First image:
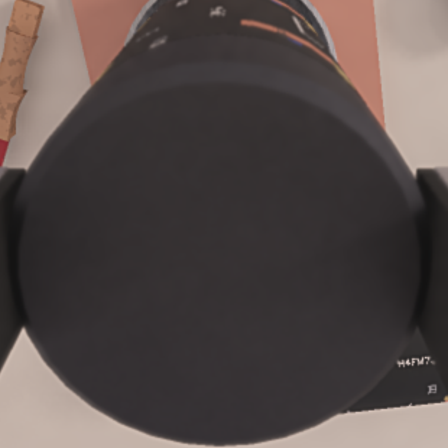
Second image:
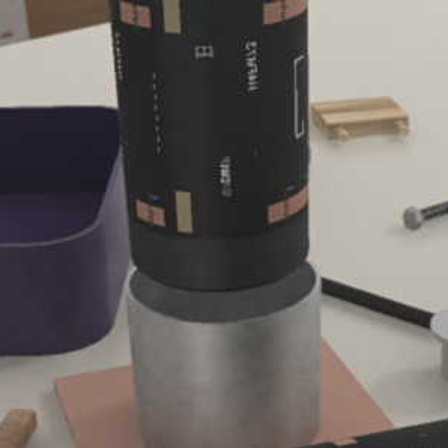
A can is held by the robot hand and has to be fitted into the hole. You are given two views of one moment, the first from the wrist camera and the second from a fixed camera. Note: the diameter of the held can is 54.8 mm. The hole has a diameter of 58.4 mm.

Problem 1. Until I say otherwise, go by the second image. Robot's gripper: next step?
It's lined up and straight, so push it straight in.
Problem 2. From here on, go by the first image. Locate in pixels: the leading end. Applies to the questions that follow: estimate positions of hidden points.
(227, 85)
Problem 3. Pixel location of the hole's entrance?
(229, 79)
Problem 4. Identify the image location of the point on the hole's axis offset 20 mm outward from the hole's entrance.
(228, 95)
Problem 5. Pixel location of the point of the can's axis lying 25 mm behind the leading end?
(226, 107)
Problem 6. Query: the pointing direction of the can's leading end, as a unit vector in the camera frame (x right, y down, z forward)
[0.00, -0.35, 0.94]
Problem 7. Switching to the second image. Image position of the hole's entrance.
(222, 278)
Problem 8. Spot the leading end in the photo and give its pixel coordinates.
(220, 256)
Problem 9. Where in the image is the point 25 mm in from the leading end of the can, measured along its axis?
(217, 179)
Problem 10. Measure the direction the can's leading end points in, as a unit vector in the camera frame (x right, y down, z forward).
[0.02, 0.85, 0.52]
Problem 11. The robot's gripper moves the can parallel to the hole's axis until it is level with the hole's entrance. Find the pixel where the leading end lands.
(221, 279)
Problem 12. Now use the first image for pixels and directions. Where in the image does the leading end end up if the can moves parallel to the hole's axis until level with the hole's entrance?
(227, 79)
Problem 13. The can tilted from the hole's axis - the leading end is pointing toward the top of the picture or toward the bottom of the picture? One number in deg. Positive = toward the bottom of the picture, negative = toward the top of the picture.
0
